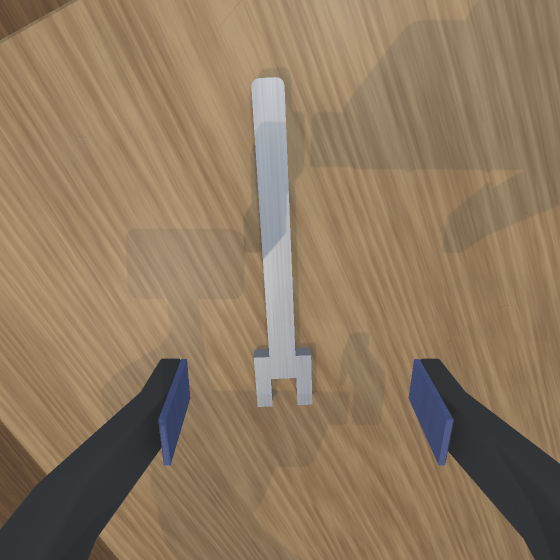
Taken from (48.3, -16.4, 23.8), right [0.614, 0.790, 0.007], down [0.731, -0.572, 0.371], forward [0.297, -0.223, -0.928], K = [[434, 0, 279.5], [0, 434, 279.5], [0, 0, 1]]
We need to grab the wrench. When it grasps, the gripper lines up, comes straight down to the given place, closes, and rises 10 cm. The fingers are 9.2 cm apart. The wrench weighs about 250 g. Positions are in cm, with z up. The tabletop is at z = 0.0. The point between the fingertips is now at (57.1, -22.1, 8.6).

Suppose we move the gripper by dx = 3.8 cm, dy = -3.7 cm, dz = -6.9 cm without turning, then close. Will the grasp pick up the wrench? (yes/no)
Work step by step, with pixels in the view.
Open fingertips: (207, 386) and (358, 386)
Their height above the table: 1.7 cm
Way in: clear.
Between the pads: nothing. They close 0.7 cm short of it.
Answer: no

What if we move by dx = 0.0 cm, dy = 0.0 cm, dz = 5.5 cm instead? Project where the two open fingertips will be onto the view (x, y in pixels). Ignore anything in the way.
(154, 486) and (463, 485)

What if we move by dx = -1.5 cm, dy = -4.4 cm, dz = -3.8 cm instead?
(119, 361) and (301, 361)

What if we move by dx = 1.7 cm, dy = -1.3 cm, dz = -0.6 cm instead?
(195, 412) and (402, 412)

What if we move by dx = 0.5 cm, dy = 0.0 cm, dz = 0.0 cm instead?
(196, 385) and (416, 386)

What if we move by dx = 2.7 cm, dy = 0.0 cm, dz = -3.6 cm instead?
(237, 372) and (418, 372)

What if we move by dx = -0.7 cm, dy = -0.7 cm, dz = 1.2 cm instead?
(156, 394) and (393, 394)

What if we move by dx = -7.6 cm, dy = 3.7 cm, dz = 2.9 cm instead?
(82, 190) and (410, 192)

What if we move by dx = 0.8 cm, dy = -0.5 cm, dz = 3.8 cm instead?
(173, 466) and (443, 466)
